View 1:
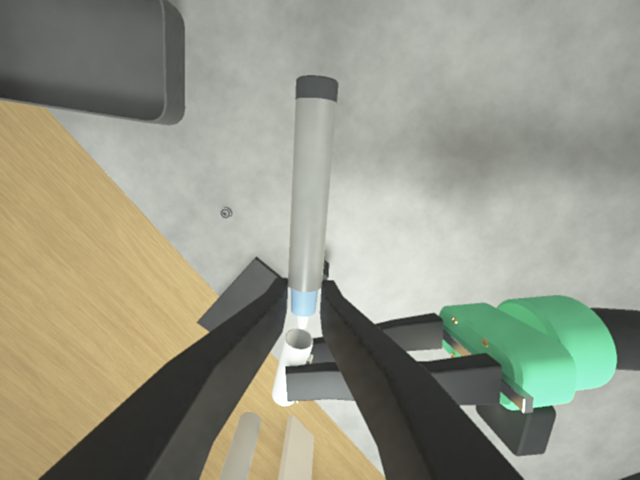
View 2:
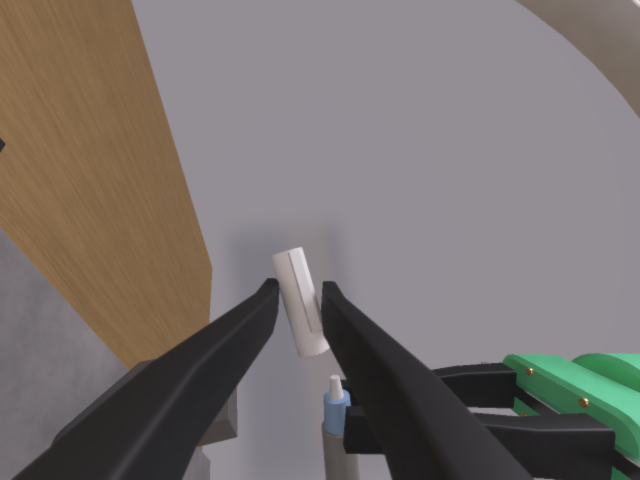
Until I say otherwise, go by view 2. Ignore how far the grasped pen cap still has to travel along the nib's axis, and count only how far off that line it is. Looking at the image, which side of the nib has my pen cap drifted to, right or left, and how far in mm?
Left, 9.5 mm
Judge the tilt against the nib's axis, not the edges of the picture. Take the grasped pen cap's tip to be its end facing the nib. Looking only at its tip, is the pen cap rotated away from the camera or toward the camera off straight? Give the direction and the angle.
Toward the camera, 7°
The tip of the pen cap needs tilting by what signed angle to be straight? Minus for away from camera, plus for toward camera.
-7°
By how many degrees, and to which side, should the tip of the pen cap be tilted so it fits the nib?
12° to the left
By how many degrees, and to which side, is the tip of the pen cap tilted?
12° to the right
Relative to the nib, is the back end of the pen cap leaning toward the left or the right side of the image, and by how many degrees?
Toward the left side, 12 degrees
